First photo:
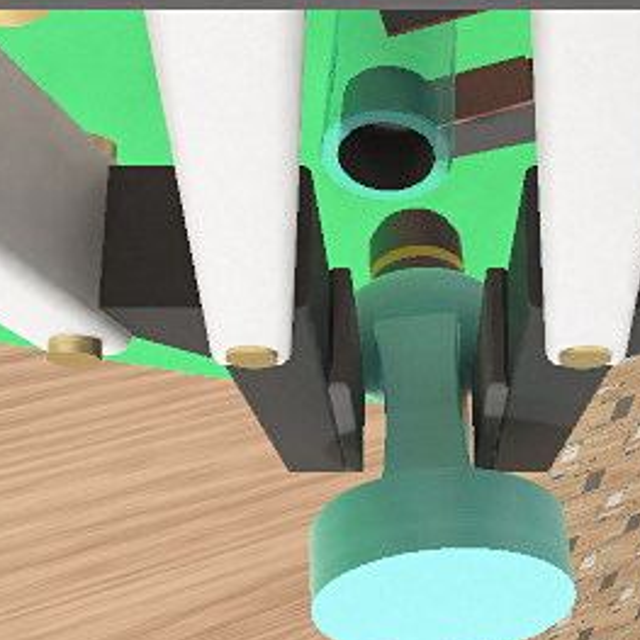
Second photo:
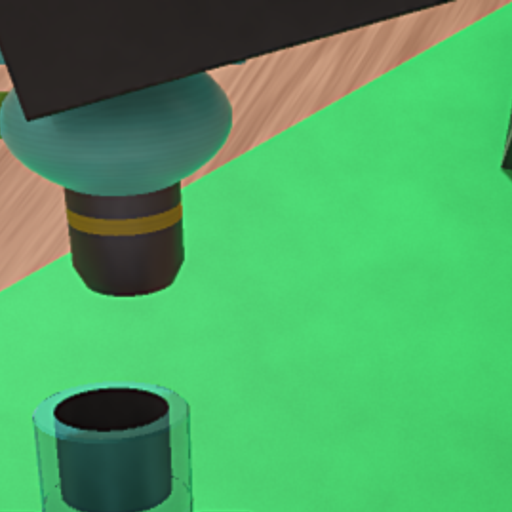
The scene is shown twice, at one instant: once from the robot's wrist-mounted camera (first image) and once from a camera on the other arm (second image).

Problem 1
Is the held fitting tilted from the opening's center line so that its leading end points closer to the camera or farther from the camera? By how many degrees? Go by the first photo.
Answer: Farther, 1°

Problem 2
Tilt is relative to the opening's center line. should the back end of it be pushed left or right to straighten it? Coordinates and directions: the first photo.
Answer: left

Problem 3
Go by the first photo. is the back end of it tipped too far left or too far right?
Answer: right

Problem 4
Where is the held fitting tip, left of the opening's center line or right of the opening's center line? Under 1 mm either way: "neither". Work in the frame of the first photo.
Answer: Right

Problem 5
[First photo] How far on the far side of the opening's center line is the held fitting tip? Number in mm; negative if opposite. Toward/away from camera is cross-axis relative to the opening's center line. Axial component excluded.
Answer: -4.9
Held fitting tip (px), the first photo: (413, 233)
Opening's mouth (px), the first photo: (386, 157)
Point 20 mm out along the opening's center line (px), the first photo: (378, 265)
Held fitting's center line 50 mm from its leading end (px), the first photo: (440, 568)
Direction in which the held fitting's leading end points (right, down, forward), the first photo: [-0.06, -0.85, 0.53]
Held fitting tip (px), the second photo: (130, 279)
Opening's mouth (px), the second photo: (111, 408)
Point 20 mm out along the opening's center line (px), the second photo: (100, 249)
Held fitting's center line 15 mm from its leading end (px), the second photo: (119, 145)
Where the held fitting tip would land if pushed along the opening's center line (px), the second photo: (138, 425)
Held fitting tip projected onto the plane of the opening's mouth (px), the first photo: (419, 135)
